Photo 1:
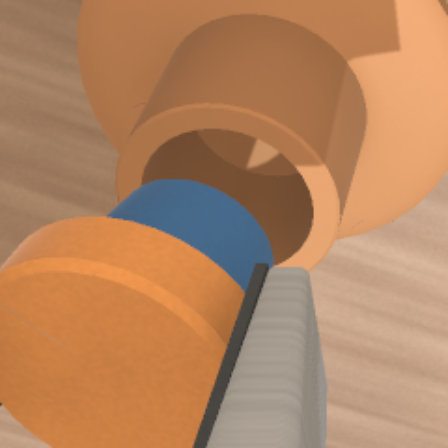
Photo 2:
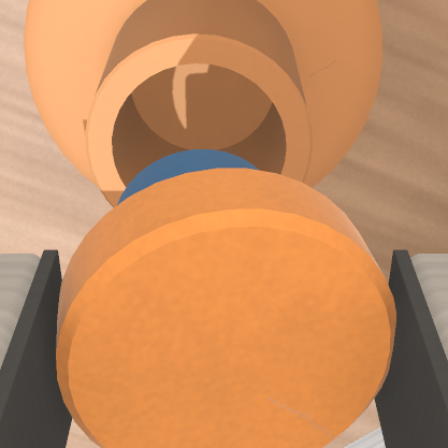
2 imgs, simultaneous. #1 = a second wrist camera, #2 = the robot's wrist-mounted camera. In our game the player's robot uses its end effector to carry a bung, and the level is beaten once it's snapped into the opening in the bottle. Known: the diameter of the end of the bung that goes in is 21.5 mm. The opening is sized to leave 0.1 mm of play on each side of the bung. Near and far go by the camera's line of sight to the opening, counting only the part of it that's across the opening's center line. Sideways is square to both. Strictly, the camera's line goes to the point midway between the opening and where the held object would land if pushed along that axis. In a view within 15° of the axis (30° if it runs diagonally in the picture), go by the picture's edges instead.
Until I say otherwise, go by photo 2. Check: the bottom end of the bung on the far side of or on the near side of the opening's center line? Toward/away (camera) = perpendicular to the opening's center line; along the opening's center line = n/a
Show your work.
Photo 2: leading end at [198, 227], opening at [199, 149]
Photo 1: leading end at [196, 247], opening at [227, 203]
Let g be the gap along the axis, d the offset away from photo 2's camera, and s the offset to the right in photo 2
s ≈ 0.4 mm
In photo 2 it looks 8.6 mm out along the axis: 0.41 g + 0.91 d = 8.6
In photo 1 it looks 6.2 mm out along the axis: 0.59 g - 0.74 d + 0.31 s = 6.2
Solving: g = 14.2 mm, d = 3.1 mm
So: far side
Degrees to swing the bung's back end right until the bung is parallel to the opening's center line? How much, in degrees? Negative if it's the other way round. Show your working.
Leading end at [198, 227]
20 mm back along its center line: [225, 335]
If it were straight, that would be at [192, 336]
The difference has a component of 32.4 px right
At about 10.97 px/mm, that's 32.4 / 10.97 = 3.0 mm
Its back end leans asin(3.0 / 20) = 9° that way, so its leading end points left
So: -9
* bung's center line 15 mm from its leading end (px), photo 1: [143, 324]
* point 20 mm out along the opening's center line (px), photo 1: [190, 297]
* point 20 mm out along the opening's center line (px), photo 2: [194, 229]
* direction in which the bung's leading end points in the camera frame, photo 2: [-0.15, -0.56, 0.82]
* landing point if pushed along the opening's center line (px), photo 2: [200, 172]
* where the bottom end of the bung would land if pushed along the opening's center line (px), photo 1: [222, 182]
